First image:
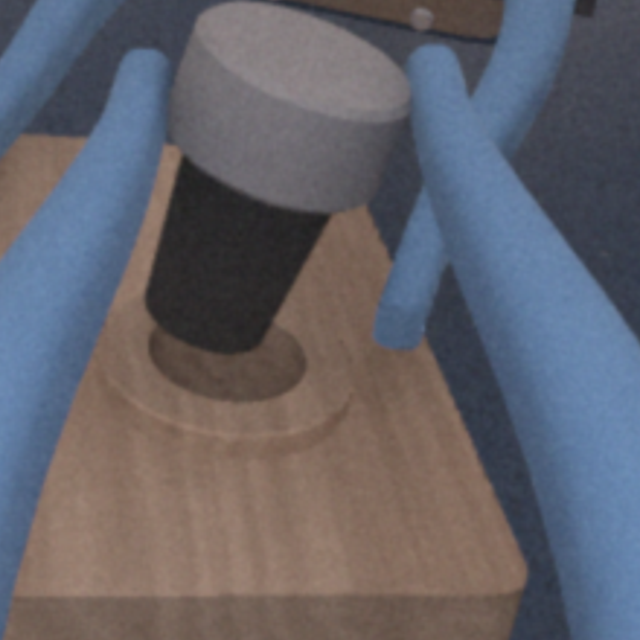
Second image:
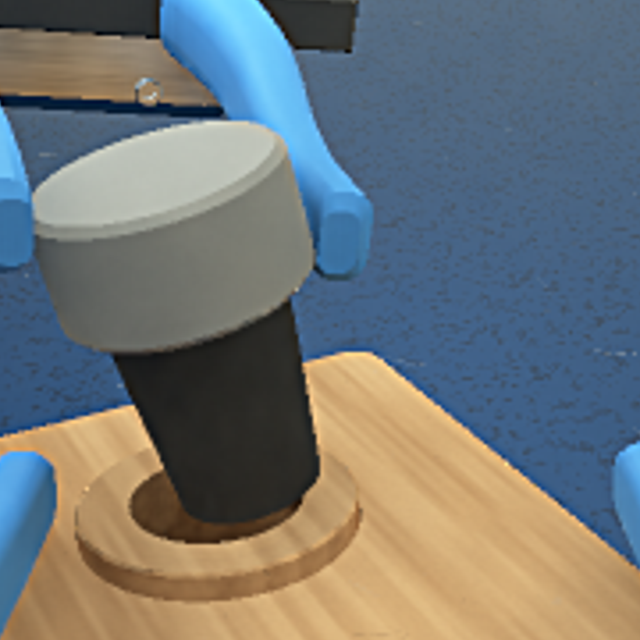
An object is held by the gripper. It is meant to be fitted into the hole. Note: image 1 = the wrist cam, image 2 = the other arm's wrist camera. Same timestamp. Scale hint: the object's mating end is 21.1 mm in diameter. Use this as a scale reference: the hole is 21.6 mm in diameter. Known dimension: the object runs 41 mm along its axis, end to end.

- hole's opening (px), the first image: (227, 352)
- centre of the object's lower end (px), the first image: (205, 312)
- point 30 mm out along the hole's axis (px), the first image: (263, 153)
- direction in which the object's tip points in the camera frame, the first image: [-0.35, 0.87, 0.33]
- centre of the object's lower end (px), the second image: (250, 482)
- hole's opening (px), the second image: (217, 497)
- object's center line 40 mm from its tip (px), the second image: (153, 175)
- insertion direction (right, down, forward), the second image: [0.05, 0.89, 0.46]
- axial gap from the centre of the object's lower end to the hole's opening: 3 mm
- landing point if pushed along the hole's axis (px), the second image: (253, 505)
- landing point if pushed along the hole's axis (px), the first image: (201, 333)

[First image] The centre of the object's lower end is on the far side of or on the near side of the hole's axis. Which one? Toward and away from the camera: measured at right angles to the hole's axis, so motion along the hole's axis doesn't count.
far side

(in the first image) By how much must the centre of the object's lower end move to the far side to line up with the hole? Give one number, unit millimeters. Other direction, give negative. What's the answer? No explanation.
-3

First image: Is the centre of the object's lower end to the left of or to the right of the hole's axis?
left

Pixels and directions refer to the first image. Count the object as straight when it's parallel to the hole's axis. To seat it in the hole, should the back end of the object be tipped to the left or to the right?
left

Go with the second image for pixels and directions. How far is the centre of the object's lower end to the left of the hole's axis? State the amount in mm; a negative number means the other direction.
-4

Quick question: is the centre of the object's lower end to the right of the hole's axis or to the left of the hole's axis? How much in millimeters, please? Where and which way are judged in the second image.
right, 4 mm
